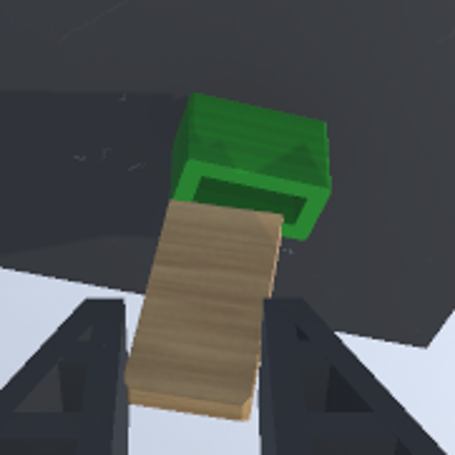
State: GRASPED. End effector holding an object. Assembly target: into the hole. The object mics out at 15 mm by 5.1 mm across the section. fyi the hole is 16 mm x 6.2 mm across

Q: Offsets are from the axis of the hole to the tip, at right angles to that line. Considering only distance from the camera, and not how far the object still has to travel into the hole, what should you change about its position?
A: Move it farther from the camera
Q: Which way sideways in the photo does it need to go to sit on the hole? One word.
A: right
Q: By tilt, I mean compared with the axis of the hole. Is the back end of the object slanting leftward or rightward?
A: It slants leftward.
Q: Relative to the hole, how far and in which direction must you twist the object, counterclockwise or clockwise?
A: Twist it 15° clockwise.
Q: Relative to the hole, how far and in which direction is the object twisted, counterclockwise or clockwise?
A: It's twisted 15° counterclockwise.
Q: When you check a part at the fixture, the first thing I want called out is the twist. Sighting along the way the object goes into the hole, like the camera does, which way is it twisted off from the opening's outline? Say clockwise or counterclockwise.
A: counterclockwise
